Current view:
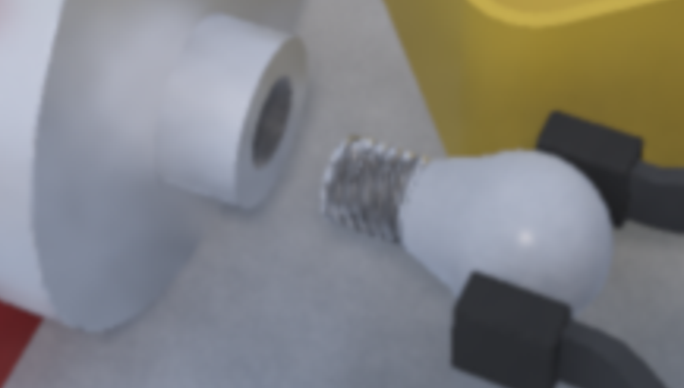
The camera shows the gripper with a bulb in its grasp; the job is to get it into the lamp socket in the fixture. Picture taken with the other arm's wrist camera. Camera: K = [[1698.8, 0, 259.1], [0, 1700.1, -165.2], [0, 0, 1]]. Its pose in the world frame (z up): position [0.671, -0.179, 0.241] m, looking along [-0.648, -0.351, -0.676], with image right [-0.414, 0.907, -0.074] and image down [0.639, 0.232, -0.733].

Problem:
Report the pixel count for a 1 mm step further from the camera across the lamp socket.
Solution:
2.0
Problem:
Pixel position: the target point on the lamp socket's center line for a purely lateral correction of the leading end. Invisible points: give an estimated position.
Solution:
[346, 146]
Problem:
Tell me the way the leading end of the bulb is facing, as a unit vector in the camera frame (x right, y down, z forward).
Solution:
[-0.85, -0.20, 0.49]
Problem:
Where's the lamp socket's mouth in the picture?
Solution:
[272, 122]
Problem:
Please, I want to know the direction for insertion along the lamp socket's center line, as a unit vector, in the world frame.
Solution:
[0.00, -1.00, 0.00]
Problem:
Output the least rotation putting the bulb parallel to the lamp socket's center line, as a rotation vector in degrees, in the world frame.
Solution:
[-7, 0, 6]
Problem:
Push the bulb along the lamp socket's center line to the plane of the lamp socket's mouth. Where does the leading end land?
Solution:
[268, 152]
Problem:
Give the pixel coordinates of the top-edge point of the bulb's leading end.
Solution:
[355, 133]
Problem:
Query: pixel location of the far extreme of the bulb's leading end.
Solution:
[358, 182]
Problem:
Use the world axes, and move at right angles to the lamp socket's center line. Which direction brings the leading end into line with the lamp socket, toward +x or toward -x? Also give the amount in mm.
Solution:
-x, 2.5 mm
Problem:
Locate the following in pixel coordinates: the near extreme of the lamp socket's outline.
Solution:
[258, 117]
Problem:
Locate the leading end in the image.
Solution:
[341, 176]
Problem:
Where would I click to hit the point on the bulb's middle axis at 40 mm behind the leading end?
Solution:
[592, 263]
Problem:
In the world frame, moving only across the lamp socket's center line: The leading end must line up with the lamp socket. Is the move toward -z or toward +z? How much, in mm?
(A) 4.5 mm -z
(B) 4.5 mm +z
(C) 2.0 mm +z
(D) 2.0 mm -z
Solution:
B
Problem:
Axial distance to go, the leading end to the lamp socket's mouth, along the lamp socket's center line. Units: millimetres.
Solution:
12.2 mm
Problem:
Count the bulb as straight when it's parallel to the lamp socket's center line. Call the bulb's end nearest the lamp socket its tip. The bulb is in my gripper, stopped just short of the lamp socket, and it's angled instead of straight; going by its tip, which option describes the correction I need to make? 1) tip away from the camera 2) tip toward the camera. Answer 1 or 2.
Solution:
2
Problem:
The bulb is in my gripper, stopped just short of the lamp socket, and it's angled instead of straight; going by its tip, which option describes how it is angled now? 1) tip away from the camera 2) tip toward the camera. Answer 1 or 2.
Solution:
1
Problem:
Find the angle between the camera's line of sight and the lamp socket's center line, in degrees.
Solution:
72 degrees
